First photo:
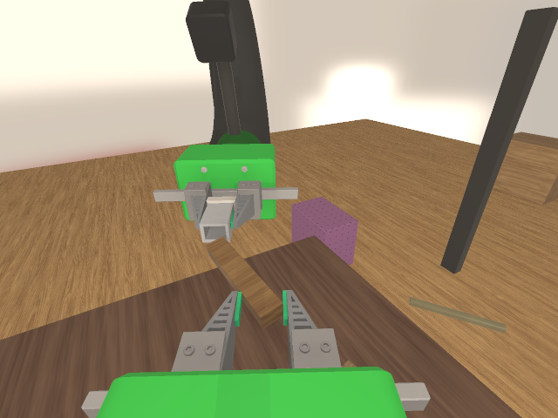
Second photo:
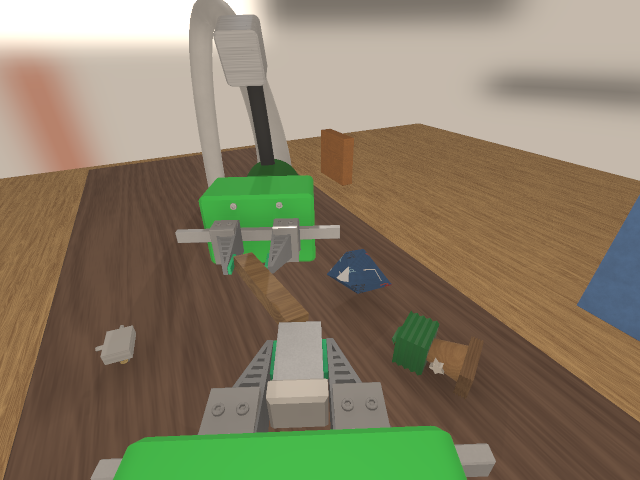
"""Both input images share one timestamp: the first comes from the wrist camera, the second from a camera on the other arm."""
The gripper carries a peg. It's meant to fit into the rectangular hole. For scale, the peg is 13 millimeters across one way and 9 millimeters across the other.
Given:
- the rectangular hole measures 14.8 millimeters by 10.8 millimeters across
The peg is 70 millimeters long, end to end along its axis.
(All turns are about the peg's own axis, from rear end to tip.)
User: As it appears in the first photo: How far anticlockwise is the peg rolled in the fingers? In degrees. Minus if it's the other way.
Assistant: 8
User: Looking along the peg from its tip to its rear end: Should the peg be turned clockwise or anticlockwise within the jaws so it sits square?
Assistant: anticlockwise
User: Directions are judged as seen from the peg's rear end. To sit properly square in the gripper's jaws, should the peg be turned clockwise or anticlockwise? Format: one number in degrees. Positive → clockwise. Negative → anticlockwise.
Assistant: 8
